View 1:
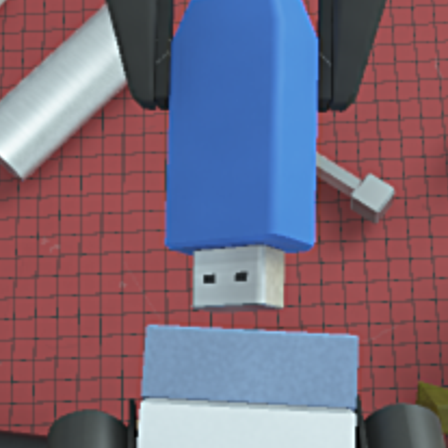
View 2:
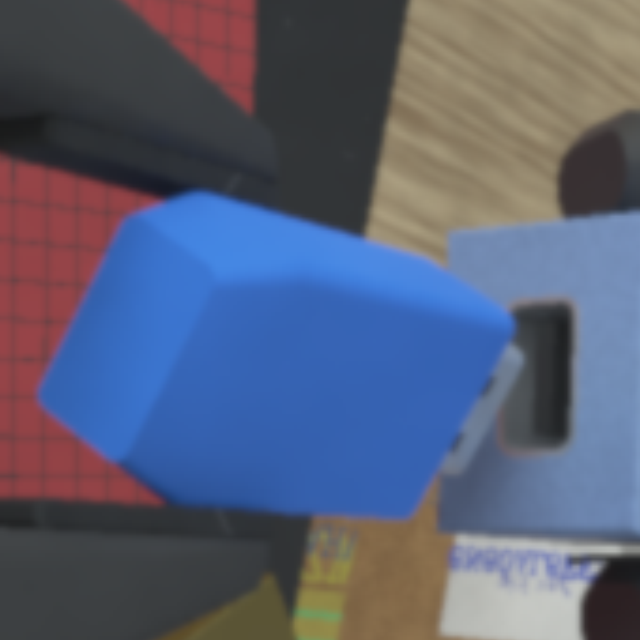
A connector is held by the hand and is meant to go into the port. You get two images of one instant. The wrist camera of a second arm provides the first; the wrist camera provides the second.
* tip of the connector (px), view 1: (237, 309)
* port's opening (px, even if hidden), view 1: (252, 348)
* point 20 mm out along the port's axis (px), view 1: (260, 202)
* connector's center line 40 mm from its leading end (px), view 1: (244, 17)
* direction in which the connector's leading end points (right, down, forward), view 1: [-0.03, 1.00, -0.07]
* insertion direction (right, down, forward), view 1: [-0.06, 0.98, -0.20]
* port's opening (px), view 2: (538, 376)
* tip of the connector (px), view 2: (465, 398)
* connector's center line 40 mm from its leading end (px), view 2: (149, 342)
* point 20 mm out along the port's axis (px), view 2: (381, 343)
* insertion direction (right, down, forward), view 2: [0.56, 0.06, 0.83]
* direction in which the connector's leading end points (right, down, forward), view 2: [0.43, 0.02, 0.90]
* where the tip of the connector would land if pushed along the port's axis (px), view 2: (509, 406)
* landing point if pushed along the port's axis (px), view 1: (234, 352)

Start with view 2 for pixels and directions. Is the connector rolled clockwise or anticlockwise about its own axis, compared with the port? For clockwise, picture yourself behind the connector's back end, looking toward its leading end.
clockwise

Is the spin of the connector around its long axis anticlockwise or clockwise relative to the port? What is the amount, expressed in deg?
clockwise, 32 deg

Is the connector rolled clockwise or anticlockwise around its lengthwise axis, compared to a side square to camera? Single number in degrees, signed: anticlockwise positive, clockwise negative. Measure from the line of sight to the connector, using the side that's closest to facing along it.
-22

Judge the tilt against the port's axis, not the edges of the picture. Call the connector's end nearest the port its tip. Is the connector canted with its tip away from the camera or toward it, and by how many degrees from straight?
Tip away from the camera, 8°

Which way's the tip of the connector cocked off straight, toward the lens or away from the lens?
Away

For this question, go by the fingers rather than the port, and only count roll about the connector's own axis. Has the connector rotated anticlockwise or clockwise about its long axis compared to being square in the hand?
clockwise

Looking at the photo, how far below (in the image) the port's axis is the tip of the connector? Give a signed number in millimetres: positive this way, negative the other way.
2.9

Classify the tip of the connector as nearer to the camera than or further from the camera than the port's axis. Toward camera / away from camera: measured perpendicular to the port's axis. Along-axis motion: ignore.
further

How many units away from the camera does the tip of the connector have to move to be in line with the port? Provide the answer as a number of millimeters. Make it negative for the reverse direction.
-2.3
